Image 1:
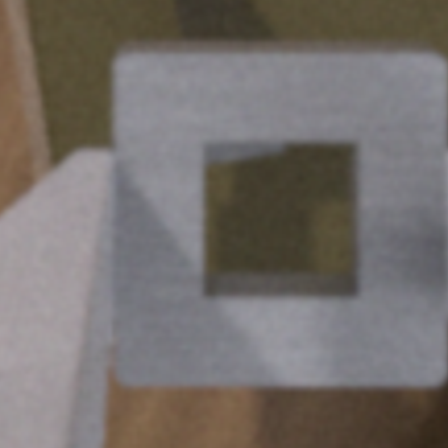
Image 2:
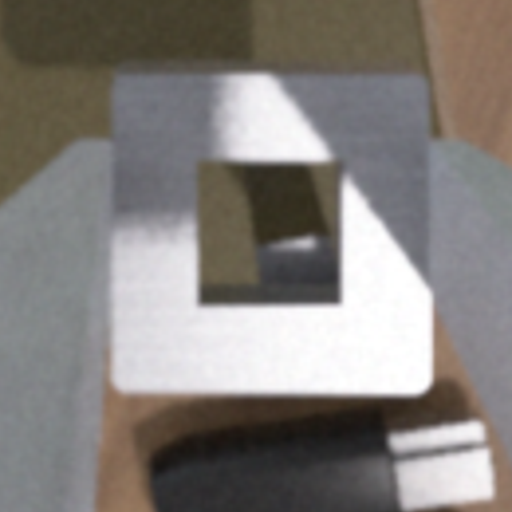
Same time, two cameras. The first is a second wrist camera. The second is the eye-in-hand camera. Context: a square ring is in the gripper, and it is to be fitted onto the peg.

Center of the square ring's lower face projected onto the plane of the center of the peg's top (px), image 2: (264, 207)
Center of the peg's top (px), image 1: (238, 118)
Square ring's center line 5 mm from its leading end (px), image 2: (269, 226)
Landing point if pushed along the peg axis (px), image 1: (273, 192)
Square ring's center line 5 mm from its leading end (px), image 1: (279, 213)

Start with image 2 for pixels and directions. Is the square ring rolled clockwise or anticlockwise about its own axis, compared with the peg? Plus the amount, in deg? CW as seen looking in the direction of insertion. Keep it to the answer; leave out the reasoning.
9° clockwise
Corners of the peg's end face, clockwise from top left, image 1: (191, 85), (272, 72), (284, 151), (203, 164)
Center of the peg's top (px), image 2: (299, 280)
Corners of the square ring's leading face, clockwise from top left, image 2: (113, 60), (417, 60), (417, 364), (113, 364)

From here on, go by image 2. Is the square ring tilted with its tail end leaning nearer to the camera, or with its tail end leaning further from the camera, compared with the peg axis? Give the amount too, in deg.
3° further
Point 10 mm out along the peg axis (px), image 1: (245, 145)

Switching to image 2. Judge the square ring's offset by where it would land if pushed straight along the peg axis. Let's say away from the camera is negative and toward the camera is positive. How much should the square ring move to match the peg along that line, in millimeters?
-8.8 mm

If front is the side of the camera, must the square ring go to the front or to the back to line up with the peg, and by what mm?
To the back, 8.8 mm.
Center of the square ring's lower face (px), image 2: (265, 212)
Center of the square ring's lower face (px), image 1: (275, 199)

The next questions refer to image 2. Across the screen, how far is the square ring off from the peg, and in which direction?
2.2 mm to the left
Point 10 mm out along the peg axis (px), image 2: (305, 309)

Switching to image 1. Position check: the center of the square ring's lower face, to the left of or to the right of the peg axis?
Right

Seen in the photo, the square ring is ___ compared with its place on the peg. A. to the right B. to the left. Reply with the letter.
A
